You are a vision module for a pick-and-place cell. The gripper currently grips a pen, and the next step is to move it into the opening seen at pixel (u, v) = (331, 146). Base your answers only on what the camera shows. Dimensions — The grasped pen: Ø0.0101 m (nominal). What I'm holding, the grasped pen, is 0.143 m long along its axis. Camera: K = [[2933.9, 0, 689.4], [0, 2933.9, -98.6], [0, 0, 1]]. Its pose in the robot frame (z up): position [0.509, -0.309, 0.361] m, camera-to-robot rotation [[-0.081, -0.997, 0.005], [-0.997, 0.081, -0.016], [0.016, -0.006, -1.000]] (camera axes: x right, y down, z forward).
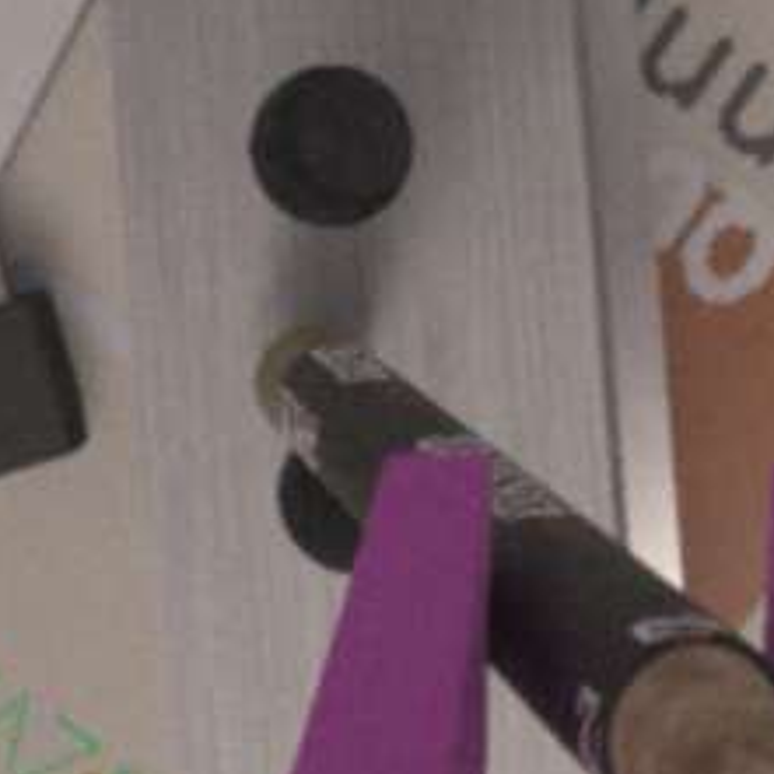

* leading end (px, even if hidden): (309, 379)
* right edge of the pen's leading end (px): (355, 377)
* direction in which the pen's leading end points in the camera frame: [-0.28, 0.01, 0.96]
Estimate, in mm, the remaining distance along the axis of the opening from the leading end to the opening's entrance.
Can't tell exactly from nearly end-on: probably 0 to 25 mm. A look from the side would help.
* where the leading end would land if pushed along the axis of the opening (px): (317, 369)
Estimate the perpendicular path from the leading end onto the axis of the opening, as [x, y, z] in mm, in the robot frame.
[19.8, -2.9, 0.0]
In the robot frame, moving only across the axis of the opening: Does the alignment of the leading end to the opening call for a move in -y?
yes
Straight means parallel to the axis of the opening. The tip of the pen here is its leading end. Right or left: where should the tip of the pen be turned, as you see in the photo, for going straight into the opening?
right
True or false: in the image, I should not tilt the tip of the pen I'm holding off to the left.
True
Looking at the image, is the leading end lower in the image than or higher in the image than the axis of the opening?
lower
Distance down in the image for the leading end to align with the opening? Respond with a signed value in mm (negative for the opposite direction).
-20.0
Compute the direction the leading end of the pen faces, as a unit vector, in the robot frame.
[0.02, 0.26, -0.96]
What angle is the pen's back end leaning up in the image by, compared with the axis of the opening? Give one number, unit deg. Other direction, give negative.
0
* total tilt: 15°
